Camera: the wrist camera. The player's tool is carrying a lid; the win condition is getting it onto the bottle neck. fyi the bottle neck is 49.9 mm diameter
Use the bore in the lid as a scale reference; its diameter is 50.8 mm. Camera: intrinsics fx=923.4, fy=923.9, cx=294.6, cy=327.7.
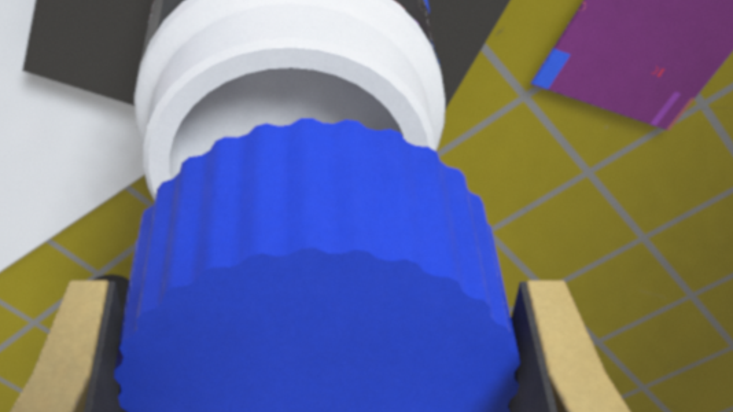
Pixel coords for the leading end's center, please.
(314, 266)

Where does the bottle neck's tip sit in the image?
(289, 173)

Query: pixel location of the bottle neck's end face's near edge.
(287, 47)

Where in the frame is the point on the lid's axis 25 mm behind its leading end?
(316, 394)

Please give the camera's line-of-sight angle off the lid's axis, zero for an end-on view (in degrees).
44°

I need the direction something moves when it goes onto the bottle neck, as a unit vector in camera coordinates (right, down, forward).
[0.00, -0.74, 0.67]

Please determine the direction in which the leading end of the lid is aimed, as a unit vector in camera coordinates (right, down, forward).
[0.00, -0.74, 0.67]

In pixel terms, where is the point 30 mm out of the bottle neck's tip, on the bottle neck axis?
(288, 299)

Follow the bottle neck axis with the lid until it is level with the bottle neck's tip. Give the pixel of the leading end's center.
(312, 172)
